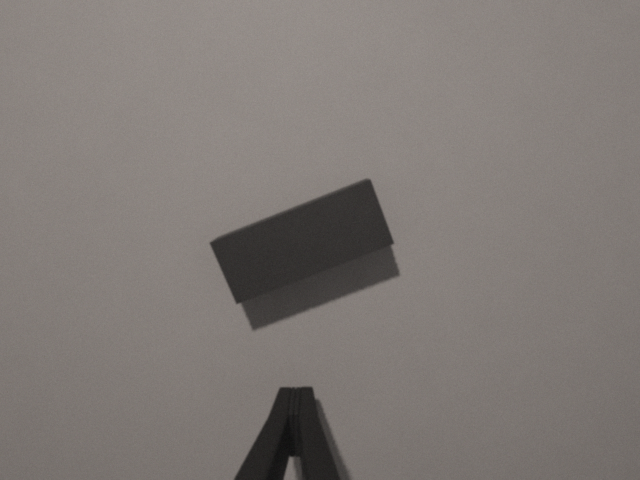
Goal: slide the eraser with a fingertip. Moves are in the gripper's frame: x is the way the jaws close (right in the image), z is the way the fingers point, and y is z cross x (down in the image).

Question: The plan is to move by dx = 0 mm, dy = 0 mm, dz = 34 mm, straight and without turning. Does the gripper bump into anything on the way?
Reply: Yes

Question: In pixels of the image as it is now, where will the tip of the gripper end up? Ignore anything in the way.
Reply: (300, 365)

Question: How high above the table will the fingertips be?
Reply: -27 mm
